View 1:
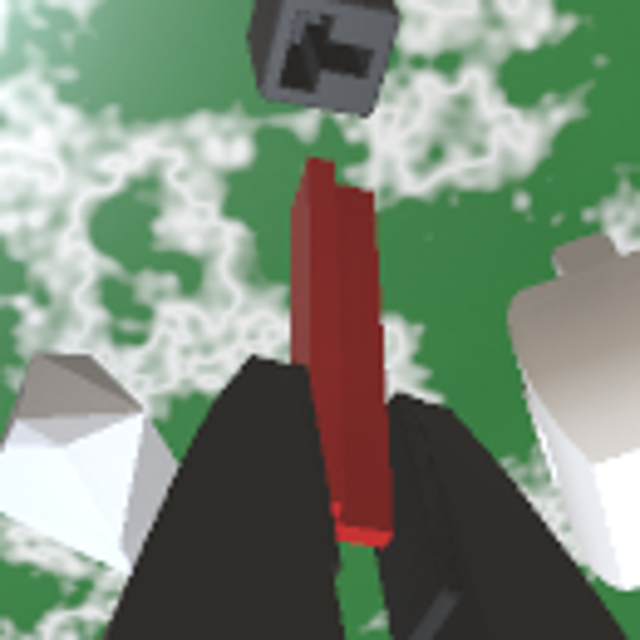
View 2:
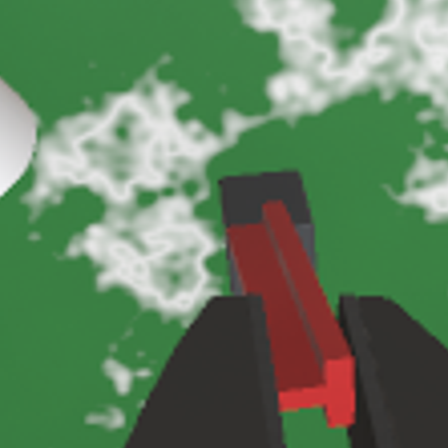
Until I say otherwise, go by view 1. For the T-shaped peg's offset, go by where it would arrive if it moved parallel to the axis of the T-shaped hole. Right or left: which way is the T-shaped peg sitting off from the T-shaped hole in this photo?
left
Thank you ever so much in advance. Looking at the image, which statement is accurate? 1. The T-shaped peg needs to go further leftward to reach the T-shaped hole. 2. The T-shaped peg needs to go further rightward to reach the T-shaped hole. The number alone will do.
2
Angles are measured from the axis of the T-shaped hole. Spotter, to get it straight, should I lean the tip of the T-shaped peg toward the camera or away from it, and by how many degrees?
Away from the camera, 8°
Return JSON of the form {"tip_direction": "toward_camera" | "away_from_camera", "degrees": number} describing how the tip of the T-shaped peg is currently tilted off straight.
{"tip_direction": "toward_camera", "degrees": 8}
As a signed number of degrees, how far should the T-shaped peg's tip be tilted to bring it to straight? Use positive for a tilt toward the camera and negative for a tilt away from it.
-8°
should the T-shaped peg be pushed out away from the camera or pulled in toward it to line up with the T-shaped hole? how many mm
pulled in toward the camera, 11 mm
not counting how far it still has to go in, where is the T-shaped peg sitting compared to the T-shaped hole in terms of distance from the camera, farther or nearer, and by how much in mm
farther, 11 mm
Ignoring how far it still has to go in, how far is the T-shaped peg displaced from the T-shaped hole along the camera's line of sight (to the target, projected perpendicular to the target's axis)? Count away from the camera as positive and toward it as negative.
+11 mm
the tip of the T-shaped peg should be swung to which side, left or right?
left
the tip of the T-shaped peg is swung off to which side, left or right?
right
